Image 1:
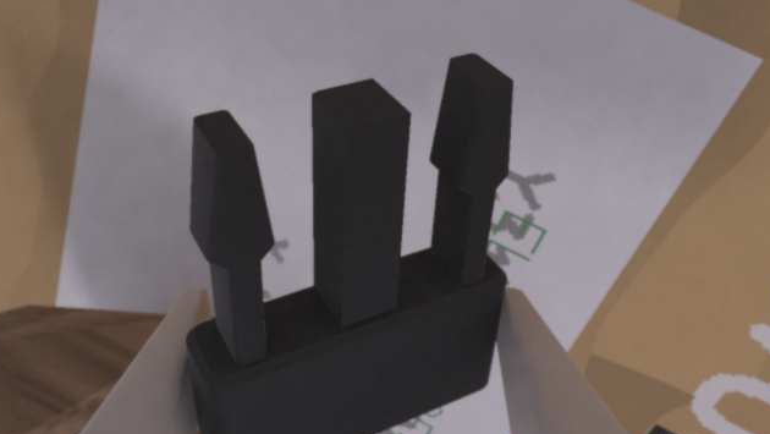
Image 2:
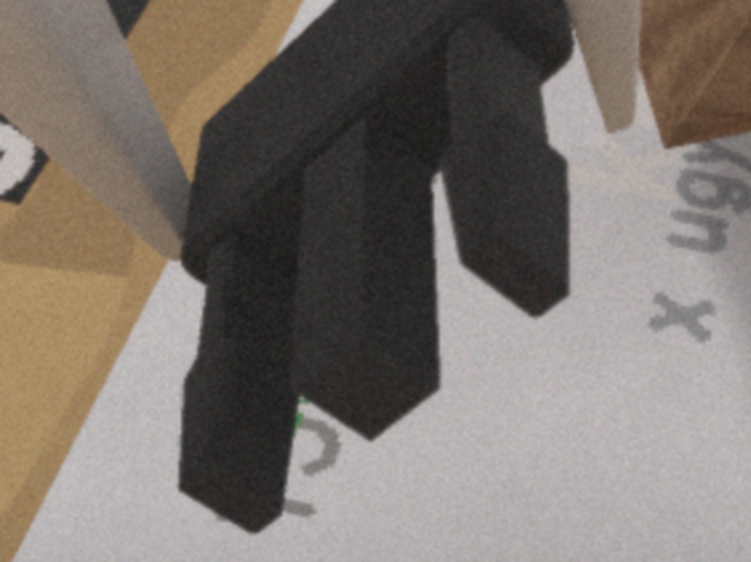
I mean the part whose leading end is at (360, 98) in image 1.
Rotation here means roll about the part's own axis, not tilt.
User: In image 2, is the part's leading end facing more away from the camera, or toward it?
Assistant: Toward
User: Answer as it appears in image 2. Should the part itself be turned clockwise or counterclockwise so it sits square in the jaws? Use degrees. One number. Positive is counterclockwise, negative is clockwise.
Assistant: -27
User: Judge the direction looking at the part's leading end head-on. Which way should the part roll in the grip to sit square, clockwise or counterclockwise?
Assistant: Clockwise
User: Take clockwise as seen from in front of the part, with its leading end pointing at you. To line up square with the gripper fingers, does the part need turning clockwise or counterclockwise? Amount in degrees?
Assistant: Clockwise, 27 degrees
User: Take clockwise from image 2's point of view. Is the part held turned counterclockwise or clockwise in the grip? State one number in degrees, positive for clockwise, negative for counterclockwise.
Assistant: -27
